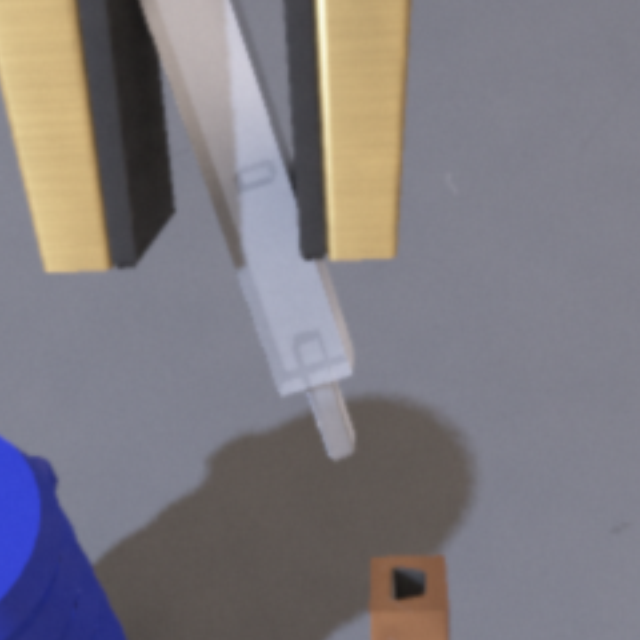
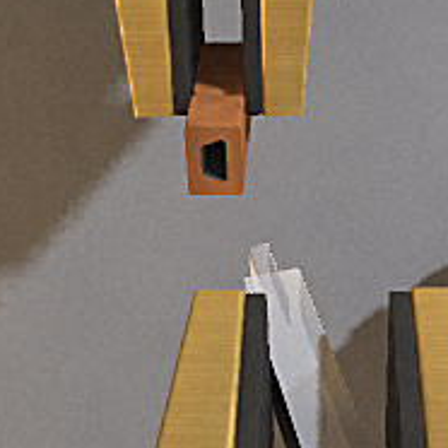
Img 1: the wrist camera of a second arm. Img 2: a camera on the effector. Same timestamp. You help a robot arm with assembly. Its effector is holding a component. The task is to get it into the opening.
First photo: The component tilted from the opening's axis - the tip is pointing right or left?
Right
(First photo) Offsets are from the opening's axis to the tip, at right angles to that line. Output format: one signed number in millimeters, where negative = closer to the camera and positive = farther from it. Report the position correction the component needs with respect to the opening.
-7.4
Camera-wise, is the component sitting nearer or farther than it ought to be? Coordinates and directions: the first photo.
farther
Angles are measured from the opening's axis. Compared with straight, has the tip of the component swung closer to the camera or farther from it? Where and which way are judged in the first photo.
closer
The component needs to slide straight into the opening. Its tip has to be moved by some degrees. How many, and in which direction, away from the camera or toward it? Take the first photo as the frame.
6.3 degrees, away from the camera.
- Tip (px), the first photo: (343, 450)
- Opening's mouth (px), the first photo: (408, 582)
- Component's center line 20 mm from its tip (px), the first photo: (261, 207)
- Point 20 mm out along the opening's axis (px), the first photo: (402, 343)
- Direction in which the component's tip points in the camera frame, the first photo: [0.30, 0.86, 0.42]
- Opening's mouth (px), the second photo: (214, 161)
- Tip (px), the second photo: (258, 258)
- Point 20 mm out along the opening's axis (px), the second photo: (198, 263)
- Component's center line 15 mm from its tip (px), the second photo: (292, 353)
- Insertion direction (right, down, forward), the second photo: [0.03, -0.54, 0.84]
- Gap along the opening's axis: 8.3 mm
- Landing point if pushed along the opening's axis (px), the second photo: (261, 217)
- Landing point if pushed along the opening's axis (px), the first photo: (348, 540)
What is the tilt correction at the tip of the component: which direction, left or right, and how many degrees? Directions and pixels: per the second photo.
Right, 16.0°
